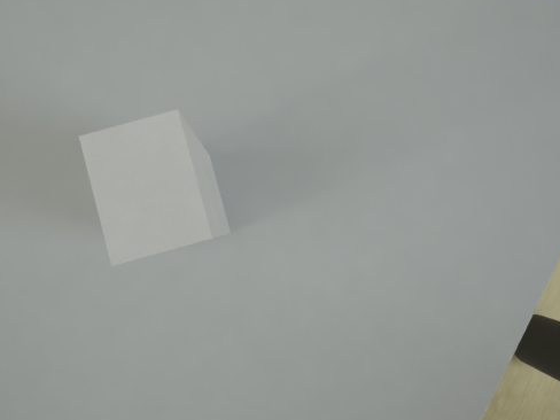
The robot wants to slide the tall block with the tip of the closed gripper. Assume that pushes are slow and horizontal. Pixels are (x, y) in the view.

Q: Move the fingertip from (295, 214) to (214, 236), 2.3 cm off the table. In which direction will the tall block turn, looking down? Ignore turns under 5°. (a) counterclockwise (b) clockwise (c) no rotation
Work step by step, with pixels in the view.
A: In the view, it goes mostly left.
The center of mass is at (173, 196). Projected to the push's height, it's at (183, 200).
The push's line passes below the center of mass.
Pushing left, below the center of mass, turns it clockwise.
Answer: b
